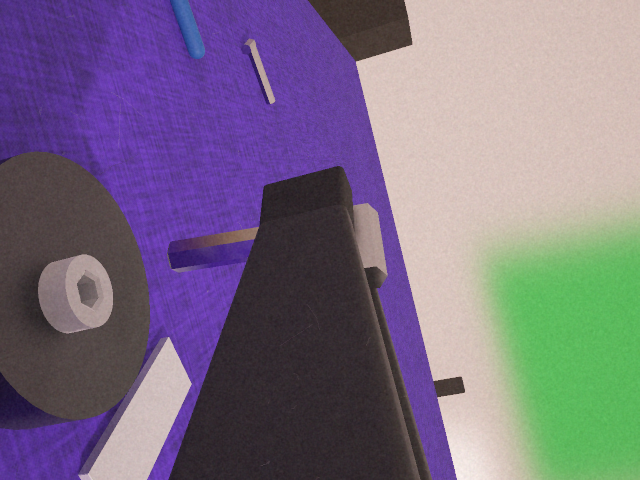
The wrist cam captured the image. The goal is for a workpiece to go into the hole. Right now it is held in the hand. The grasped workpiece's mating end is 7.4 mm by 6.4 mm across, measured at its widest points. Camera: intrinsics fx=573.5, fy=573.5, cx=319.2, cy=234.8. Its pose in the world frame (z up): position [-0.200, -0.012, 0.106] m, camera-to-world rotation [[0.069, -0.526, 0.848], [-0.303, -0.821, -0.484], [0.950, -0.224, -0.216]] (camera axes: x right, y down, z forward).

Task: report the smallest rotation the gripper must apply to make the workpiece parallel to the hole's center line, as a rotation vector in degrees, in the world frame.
[-6, -3, 0]
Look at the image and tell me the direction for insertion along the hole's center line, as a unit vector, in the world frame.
[0.00, 0.00, -1.00]
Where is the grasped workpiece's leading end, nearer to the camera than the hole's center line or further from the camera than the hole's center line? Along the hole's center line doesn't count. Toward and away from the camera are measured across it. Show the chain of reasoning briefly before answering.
Leading end at (172, 257), hole at (90, 290)
Gap along the axis ≈ 23.1 mm
Pushed straight in, it lands at (84, 278)
Its miss has a component of 3.7 px nearer to the camera
Scale that way ≈ 2.64 px/mm
Offset = 3.7 / 2.64 = 1.4 mm
So: nearer
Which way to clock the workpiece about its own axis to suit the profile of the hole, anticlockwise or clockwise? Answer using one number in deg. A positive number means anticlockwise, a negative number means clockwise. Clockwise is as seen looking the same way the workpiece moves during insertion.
-13
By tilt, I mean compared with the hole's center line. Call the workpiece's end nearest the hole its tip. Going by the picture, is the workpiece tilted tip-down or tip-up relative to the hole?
tip-up
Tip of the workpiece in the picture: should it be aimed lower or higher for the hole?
lower
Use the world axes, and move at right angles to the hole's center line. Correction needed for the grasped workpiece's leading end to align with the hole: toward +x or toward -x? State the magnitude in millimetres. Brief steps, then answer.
Move toward the bottom of the picture ≈ 3.1 mm, along [-0.49, -0.87, 0.00]
Move further from the camera ≈ 1.4 mm, along [0.87, -0.49, 0.00]
x: 3.1 × -0.49 + 1.4 × 0.87 = -0.3 mm
So: -x, 0.3 mm
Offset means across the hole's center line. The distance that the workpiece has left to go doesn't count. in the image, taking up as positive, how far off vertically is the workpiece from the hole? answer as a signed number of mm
+3.1 mm
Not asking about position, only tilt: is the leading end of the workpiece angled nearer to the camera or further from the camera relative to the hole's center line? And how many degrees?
nearer, 6°
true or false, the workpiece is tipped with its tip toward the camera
true
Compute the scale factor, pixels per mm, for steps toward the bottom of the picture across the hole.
4.2
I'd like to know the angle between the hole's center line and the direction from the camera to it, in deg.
55°
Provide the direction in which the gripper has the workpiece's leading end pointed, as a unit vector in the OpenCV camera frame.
[-0.98, 0.16, 0.11]
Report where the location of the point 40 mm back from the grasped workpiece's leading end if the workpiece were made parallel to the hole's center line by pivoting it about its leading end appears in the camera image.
(343, 216)
